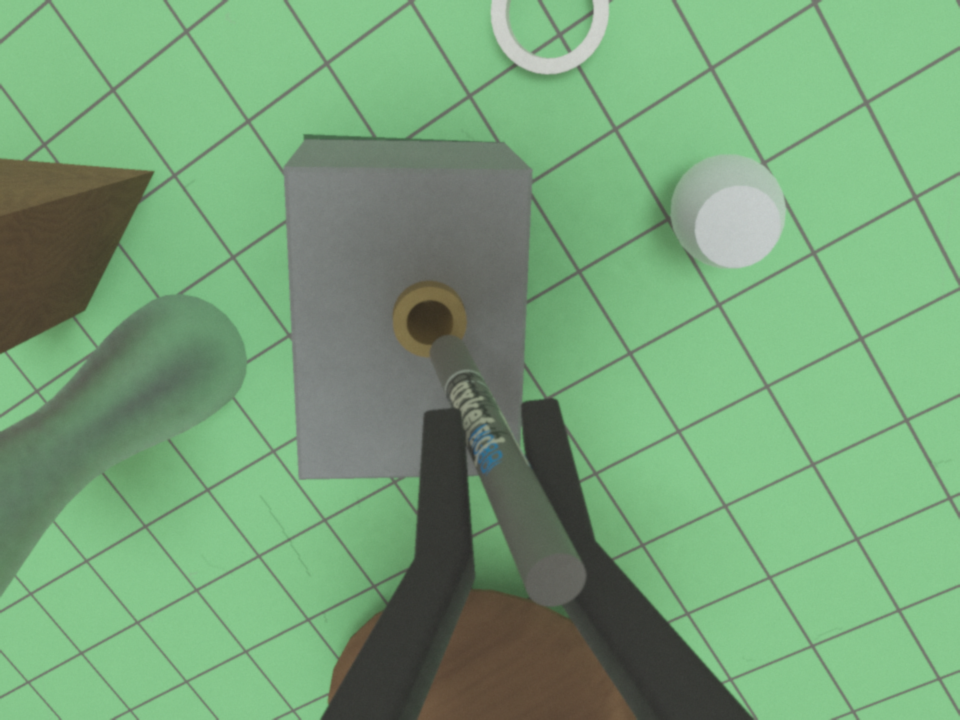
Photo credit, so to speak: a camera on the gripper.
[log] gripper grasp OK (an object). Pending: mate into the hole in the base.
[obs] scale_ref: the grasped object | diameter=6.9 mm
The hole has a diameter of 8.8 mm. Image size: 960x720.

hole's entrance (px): [429, 322]
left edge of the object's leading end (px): [429, 356]
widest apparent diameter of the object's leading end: 38 px
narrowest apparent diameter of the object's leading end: 35 px
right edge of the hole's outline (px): [453, 319]
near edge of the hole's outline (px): [426, 300]
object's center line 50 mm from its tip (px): [512, 488]
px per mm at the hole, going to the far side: 5.1
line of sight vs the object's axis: 23°
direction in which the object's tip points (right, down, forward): [-0.20, -0.36, 0.91]
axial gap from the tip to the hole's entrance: 7 mm
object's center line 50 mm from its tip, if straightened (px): [471, 481]
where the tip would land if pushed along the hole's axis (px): [446, 341]
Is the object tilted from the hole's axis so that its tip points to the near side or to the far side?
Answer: near side
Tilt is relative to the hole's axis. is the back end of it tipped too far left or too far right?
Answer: right
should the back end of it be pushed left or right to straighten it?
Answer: left
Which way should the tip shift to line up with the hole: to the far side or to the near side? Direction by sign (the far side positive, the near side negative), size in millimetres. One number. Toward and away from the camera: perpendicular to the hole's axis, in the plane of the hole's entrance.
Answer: -4
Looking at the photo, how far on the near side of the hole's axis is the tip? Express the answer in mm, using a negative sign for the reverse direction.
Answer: -4
